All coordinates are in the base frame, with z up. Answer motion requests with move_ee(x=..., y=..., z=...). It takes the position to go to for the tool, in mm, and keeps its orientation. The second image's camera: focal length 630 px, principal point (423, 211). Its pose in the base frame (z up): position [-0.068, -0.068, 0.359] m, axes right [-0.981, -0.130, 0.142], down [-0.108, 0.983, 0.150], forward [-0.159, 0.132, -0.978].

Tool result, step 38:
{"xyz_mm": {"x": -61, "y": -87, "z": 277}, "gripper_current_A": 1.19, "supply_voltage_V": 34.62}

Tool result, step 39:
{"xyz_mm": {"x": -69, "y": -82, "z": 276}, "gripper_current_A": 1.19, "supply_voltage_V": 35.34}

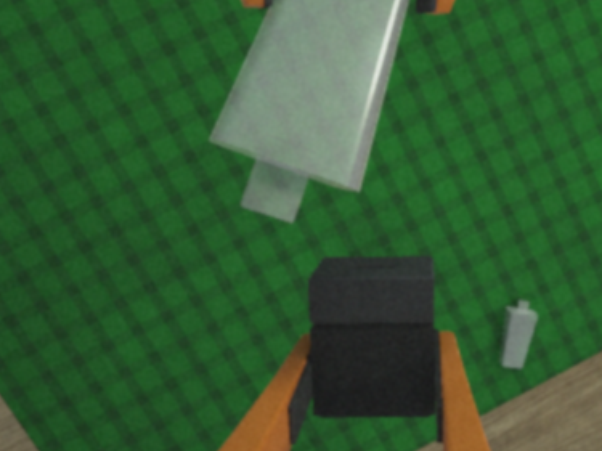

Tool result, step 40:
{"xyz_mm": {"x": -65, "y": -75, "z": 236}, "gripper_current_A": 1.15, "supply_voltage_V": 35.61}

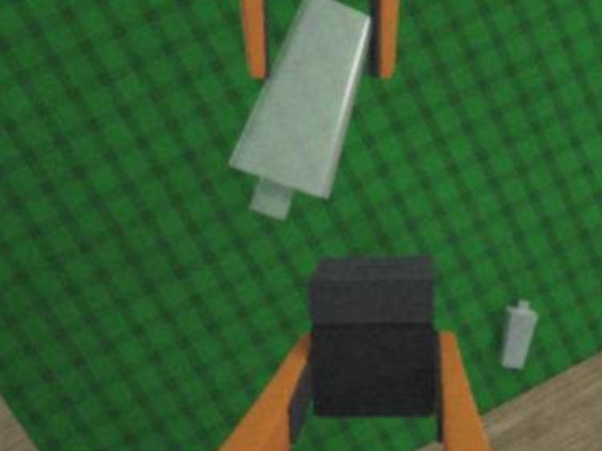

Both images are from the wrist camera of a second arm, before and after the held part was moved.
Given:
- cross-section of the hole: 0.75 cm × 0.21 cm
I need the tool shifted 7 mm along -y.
move_ee(x=-65, y=-82, z=236)
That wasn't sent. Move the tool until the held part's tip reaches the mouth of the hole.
move_ee(x=-85, y=-71, z=253)
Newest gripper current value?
1.15 A
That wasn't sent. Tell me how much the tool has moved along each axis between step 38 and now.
{"x": -4, "y": 12, "z": -41}
